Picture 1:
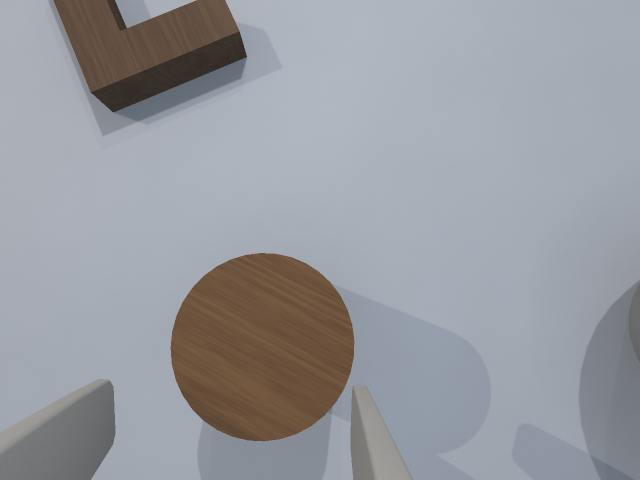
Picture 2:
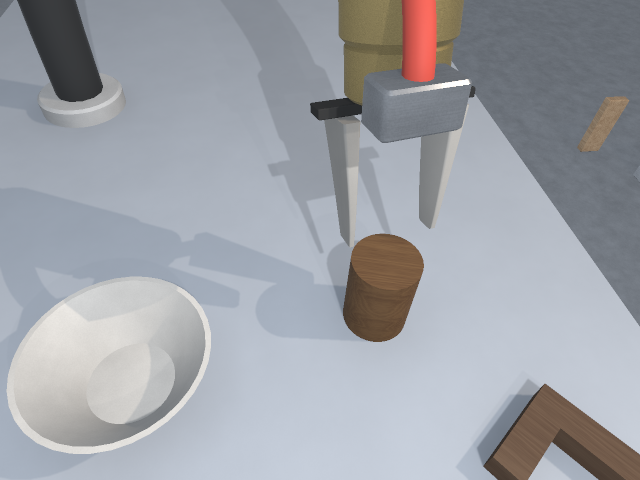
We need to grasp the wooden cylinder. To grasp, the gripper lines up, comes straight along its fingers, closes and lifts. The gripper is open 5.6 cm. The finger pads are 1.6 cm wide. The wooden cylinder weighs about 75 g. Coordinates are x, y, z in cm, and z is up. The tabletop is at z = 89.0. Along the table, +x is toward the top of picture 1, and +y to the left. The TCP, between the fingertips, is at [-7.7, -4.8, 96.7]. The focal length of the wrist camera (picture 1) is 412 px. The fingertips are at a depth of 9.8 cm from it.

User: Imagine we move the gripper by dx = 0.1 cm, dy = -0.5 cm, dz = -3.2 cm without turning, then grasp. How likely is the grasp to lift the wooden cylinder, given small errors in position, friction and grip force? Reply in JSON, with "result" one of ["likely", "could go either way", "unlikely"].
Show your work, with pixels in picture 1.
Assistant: Open fingertips: [181, 377] and [360, 381]
Their height above the table: 4.5 cm
Way in: clear.
The fingers overlap it by 2.3 cm from their tips.
Width at the pads: 4.6 cm
Once gripped, the pads press on it about 15° from head-on.
Weight: about 75 g
Center of mass: [275, 333]
The pads can hold that.
Answer: {"result": "likely"}

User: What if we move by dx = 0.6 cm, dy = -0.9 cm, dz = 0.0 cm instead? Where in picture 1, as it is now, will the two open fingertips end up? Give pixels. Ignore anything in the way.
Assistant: [153, 384] and [387, 389]
